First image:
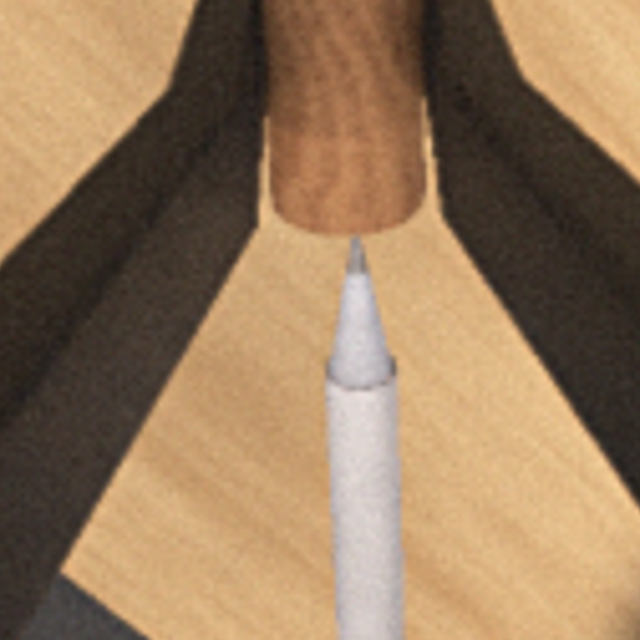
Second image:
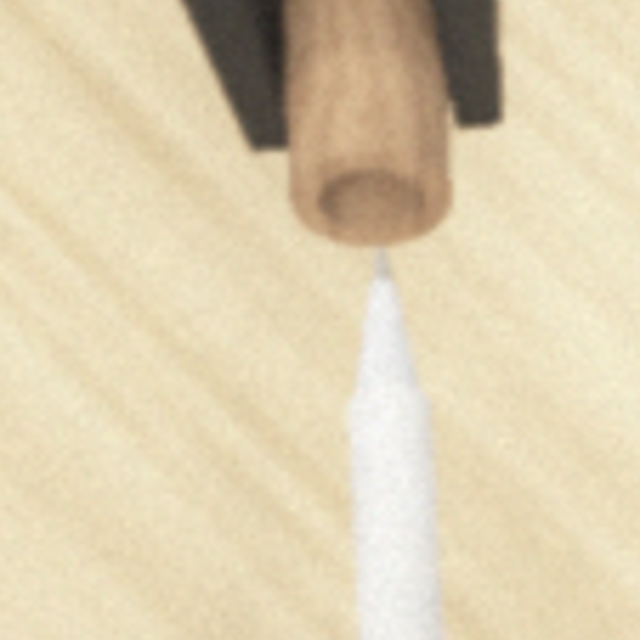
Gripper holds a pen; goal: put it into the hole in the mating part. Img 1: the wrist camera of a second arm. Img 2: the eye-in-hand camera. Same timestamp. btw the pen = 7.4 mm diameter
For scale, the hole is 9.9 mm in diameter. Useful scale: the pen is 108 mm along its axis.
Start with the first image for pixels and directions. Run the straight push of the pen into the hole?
Yes. It's lined up and straight, so guide it straight in.
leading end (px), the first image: [356, 235]
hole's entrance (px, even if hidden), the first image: [348, 194]
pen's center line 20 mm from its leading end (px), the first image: [362, 401]
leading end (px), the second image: [381, 249]
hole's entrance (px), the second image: [371, 201]
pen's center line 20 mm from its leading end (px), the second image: [391, 447]
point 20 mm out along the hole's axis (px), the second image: [380, 397]
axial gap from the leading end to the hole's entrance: 4.9 mm
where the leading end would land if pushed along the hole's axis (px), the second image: [379, 202]
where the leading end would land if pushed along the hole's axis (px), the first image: [354, 192]
